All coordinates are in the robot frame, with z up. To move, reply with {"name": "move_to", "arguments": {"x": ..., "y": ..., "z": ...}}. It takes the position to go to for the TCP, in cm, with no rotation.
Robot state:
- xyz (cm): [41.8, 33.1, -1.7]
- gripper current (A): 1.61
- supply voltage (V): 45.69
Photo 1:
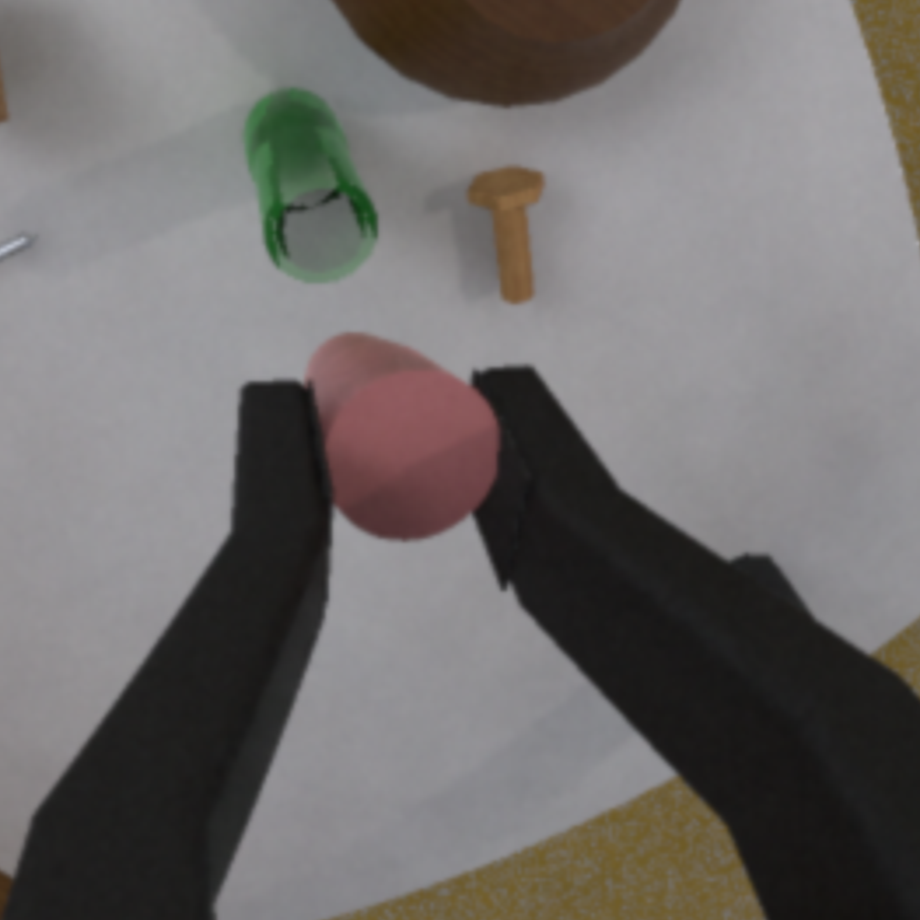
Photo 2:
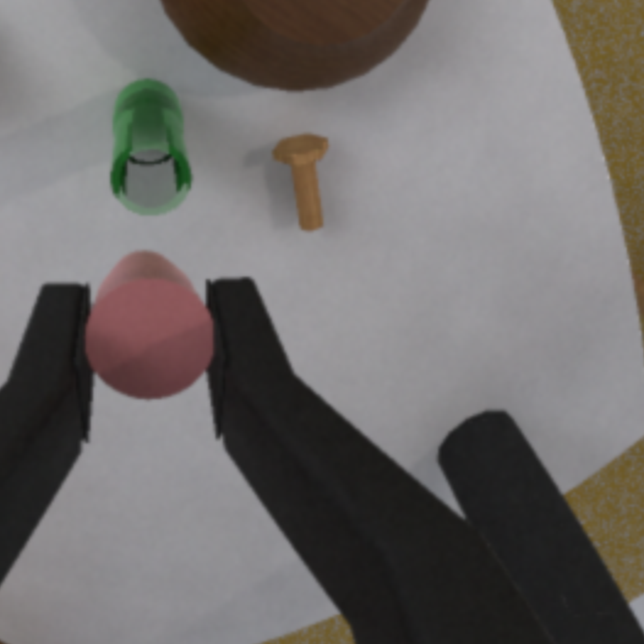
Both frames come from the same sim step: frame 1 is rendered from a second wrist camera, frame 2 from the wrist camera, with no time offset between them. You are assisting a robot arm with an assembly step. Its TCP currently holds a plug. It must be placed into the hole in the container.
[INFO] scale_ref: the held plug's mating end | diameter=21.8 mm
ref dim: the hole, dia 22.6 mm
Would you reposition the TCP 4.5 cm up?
{"name": "move_to", "arguments": {"x": 41.8, "y": 33.1, "z": 2.8}}

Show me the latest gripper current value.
1.61 A
